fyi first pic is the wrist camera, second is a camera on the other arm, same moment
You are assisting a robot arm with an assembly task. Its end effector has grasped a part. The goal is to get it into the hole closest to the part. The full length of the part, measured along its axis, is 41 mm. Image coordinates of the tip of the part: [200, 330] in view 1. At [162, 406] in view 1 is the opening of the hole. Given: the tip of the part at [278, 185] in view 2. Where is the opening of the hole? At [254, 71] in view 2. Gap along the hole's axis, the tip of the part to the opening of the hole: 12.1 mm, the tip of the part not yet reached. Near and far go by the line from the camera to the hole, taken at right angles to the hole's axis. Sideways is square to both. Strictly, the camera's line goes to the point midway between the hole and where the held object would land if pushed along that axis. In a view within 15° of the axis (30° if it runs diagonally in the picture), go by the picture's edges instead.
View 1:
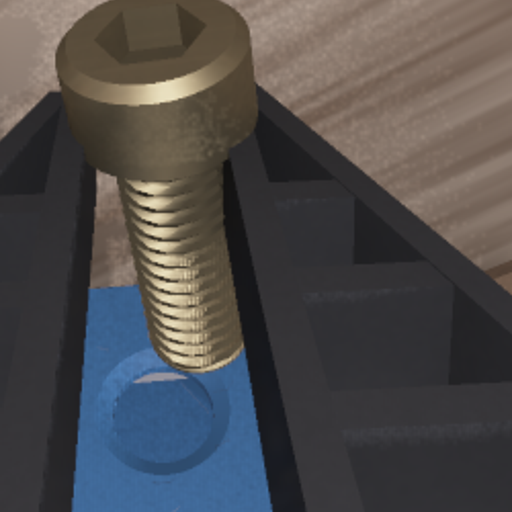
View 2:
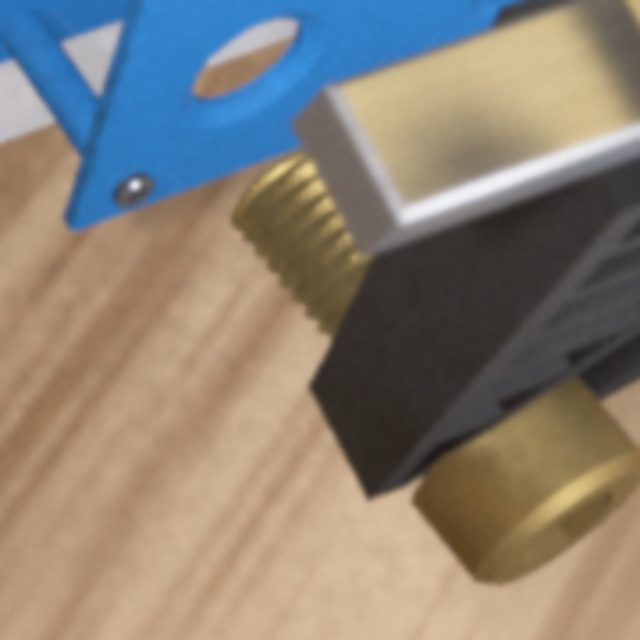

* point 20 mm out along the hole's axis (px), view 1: [157, 294]
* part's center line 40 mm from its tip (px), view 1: [152, 44]
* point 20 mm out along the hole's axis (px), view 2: [370, 226]
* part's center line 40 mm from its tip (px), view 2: [558, 516]
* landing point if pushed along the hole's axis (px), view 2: [211, 92]
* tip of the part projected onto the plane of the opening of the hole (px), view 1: [201, 395]
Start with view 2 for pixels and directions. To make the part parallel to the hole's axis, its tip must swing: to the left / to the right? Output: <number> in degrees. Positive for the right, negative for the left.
4
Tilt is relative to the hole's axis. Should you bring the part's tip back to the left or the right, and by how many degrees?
The right, 4°
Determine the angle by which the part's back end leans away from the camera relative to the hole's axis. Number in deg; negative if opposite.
5
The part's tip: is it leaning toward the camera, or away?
toward
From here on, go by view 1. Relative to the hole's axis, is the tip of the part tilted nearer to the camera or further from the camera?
nearer
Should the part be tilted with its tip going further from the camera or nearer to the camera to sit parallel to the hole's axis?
further
